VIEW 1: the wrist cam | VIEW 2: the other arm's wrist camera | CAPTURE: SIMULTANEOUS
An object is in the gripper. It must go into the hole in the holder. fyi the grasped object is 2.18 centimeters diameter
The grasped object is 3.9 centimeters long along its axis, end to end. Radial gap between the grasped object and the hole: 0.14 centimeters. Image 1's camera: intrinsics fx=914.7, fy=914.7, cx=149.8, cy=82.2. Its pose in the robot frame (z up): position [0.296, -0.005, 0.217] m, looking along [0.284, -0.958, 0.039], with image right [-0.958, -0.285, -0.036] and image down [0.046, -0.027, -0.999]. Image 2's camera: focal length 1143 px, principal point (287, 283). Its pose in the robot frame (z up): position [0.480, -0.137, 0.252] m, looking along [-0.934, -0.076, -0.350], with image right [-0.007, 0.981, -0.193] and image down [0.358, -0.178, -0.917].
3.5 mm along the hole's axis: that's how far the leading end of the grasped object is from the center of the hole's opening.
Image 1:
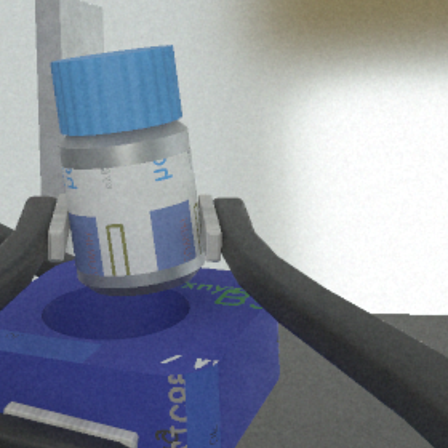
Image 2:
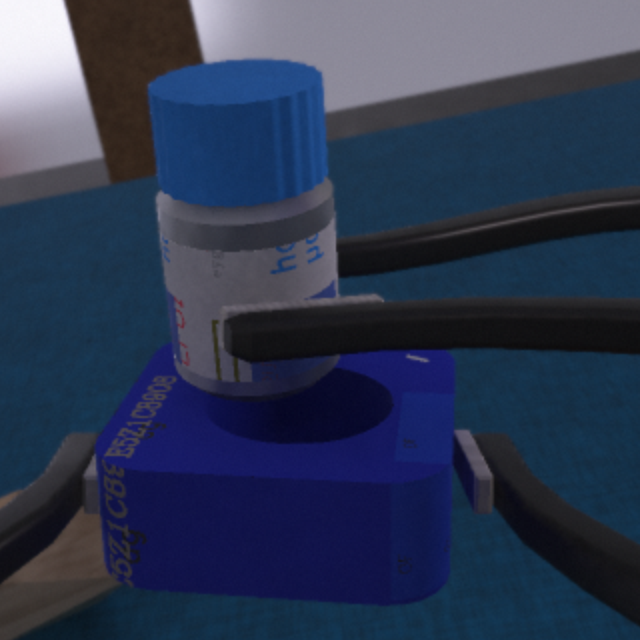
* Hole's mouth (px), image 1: (115, 309)
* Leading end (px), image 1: (143, 279)
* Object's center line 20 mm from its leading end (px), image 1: (127, 163)
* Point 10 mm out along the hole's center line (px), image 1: (112, 251)
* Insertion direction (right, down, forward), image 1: [0.05, 0.99, 0.14]
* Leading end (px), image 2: (259, 367)
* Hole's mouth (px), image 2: (298, 401)
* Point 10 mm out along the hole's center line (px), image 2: (297, 329)
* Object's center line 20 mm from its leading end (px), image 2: (247, 226)
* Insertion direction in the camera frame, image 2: [0.02, 0.95, 0.32]
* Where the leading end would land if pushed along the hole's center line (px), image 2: (259, 391)
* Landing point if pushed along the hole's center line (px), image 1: (144, 298)
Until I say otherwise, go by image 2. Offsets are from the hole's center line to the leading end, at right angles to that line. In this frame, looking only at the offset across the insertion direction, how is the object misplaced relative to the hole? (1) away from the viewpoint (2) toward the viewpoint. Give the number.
1
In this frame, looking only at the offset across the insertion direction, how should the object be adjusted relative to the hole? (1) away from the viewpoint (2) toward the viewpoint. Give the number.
2
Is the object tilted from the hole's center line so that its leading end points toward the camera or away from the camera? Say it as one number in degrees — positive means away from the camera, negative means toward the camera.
6
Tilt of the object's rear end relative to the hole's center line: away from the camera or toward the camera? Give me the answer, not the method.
Toward
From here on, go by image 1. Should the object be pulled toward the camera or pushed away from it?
pulled
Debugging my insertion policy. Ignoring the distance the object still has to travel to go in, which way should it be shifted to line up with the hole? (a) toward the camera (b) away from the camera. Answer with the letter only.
a
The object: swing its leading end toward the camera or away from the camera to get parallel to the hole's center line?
Away
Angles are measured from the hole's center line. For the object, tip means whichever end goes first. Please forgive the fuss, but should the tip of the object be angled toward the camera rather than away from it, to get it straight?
No
